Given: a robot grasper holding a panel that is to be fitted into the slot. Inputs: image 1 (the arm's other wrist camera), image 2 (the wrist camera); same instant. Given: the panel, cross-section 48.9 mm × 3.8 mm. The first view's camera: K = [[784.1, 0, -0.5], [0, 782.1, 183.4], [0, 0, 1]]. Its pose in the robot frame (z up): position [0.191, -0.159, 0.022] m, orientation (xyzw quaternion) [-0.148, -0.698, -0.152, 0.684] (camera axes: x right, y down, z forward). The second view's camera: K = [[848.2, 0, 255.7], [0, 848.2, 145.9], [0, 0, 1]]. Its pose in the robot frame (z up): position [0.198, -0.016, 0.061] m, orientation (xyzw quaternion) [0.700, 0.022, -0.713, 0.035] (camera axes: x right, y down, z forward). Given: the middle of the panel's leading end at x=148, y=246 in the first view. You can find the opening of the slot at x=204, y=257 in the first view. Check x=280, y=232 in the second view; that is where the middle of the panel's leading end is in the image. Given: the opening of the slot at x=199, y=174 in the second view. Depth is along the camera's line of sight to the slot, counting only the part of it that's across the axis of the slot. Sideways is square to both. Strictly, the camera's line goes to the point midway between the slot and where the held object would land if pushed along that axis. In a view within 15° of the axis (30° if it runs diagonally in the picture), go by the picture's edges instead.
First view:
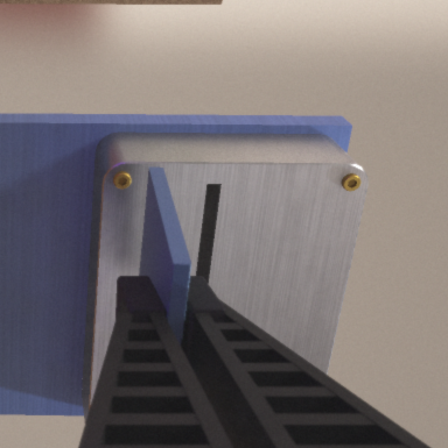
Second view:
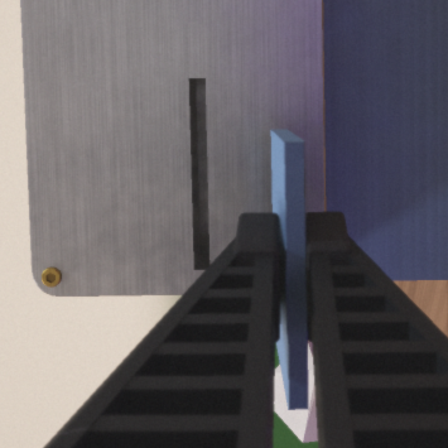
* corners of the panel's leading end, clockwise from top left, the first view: x=148, y=166, x=163, y=167, x=148, y=319, x=134, y=319
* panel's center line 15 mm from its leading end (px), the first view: x=154, y=275
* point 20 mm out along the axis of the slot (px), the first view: x=220, y=293
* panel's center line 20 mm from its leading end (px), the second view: x=286, y=247
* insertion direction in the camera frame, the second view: [0.02, -0.08, 1.00]
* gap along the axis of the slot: 15.7 mm
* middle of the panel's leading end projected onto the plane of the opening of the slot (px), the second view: x=280, y=221
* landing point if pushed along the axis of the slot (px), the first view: x=140, y=221
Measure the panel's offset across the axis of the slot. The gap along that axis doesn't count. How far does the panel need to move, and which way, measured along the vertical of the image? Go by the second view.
11.8 mm toward the top
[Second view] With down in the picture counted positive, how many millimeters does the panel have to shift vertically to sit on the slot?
-11.8 mm
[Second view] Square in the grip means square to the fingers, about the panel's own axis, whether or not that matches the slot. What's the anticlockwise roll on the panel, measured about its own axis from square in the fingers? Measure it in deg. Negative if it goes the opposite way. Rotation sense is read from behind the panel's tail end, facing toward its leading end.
0
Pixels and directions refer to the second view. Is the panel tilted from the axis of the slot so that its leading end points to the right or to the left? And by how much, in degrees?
3 degrees left
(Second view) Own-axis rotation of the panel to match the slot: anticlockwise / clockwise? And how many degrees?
0 degrees
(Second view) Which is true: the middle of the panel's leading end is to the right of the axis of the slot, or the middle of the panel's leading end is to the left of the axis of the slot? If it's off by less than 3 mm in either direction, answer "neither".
right
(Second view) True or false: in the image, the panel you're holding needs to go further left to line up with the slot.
True
